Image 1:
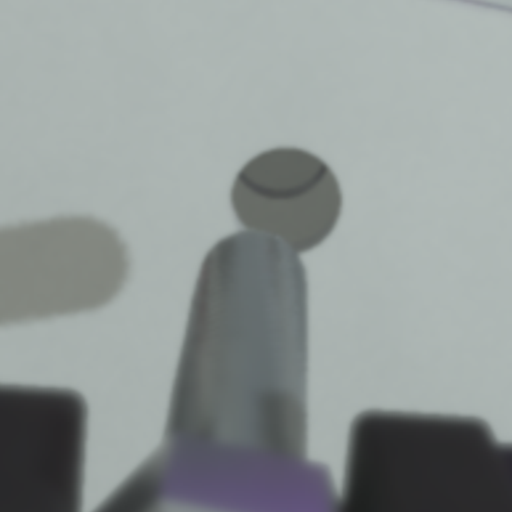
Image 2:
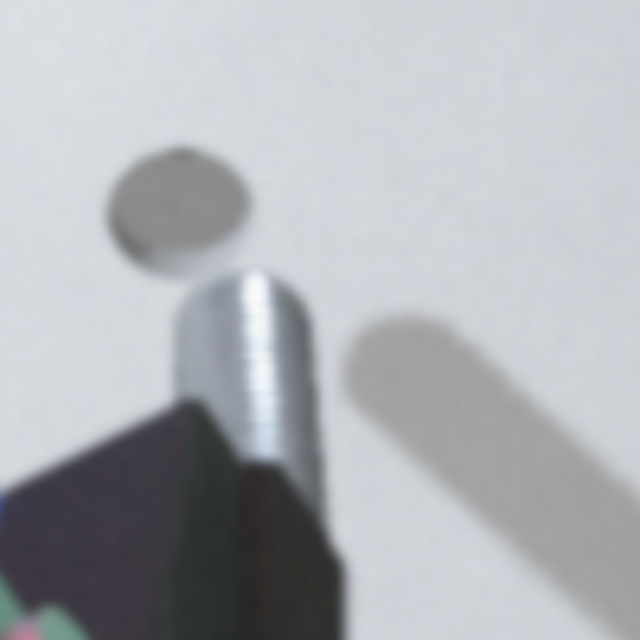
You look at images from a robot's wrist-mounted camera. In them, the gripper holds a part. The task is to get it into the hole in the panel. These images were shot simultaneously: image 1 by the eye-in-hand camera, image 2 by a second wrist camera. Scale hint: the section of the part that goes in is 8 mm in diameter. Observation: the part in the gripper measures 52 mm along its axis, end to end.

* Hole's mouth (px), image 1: [285, 202]
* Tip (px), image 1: [252, 280]
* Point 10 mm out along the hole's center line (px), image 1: [288, 238]
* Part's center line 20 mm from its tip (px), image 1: [241, 382]
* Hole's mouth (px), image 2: [180, 214]
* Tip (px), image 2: [242, 328]
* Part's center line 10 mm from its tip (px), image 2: [246, 431]
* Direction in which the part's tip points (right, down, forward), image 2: [-0.01, -0.39, 0.92]
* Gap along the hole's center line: 11.9 mm
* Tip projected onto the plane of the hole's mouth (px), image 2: [242, 226]
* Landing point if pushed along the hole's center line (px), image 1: [251, 233]

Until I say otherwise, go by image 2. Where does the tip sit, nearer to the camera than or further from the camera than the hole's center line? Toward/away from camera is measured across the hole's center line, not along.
Further

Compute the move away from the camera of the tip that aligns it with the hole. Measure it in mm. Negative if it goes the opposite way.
-0.7

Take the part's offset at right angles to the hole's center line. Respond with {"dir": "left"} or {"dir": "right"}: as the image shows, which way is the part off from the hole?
{"dir": "right"}

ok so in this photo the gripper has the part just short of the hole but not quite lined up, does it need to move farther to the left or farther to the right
farther to the left

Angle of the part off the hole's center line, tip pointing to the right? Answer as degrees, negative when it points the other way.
-1

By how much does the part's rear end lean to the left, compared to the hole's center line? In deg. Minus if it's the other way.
-1
